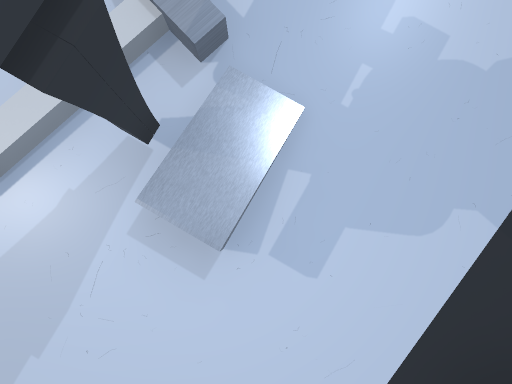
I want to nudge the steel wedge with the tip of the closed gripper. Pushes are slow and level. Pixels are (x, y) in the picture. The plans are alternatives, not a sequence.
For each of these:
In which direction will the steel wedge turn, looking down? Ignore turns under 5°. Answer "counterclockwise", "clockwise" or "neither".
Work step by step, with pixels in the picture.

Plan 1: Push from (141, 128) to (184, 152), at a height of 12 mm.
Center of mass: (215, 171)
The line of the push goes through the center of mass.
That leaves almost no lever to turn it.
Answer: neither

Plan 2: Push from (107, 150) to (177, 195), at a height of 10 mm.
Center of mass: (215, 171)
Looking along the push, its line passes 21 mm right of the center of mass.
Pushing on the right turns it counterclockwise.
Answer: counterclockwise

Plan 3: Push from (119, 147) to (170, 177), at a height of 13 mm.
Center of mass: (215, 171)
Looking along the push, its line passes 14 mm right of the center of mass.
Pushing on the right turns it counterclockwise.
Answer: counterclockwise

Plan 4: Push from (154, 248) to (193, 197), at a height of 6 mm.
Center of mass: (215, 171)
The line of the push goes through the center of mass.
That leaves almost no lever to turn it.
Answer: neither
